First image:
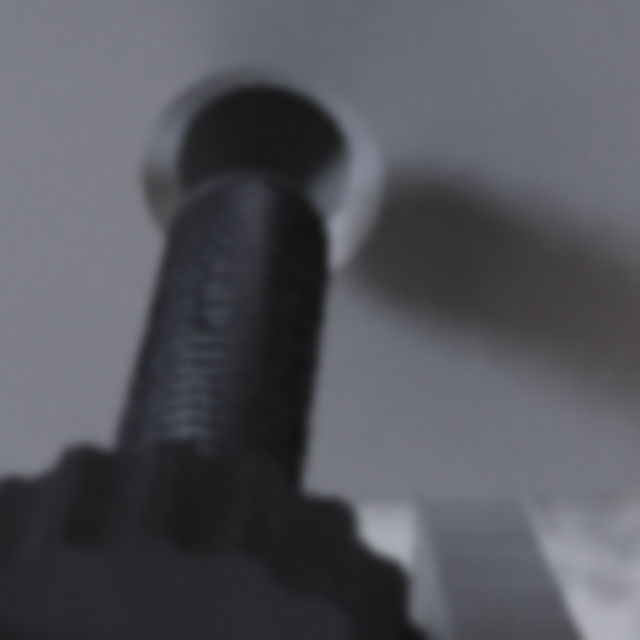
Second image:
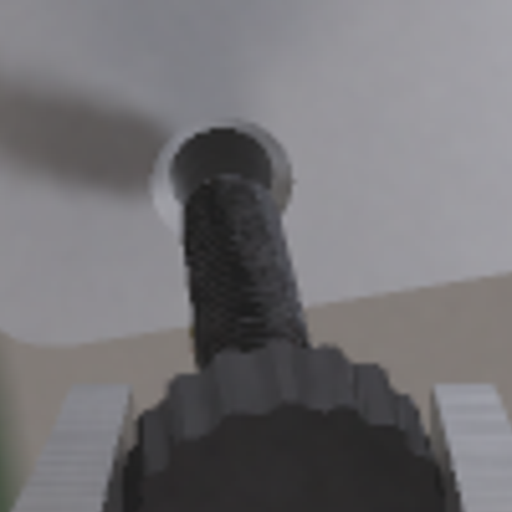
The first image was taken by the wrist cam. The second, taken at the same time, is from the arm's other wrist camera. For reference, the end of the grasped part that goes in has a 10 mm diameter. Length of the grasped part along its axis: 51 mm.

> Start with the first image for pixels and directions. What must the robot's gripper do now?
It's lined up and straight, so guide it straight in.
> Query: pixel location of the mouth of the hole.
(261, 179)
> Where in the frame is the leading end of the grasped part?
(250, 245)
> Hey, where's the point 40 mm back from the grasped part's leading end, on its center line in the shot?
(177, 625)
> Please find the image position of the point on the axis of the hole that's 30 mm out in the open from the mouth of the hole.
(214, 423)
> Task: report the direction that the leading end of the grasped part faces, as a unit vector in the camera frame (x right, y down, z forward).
[0.11, -0.54, 0.83]
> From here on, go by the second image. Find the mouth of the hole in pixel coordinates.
(222, 184)
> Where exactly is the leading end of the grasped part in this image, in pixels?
(229, 217)
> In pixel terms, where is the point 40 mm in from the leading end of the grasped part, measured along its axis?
(272, 449)
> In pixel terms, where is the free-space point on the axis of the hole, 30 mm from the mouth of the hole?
(250, 333)
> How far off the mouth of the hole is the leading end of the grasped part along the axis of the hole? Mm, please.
8.4 mm
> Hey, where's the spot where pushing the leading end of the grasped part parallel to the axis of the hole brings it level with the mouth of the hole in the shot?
(222, 181)
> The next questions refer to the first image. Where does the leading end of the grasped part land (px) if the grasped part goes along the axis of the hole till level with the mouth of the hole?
(261, 184)
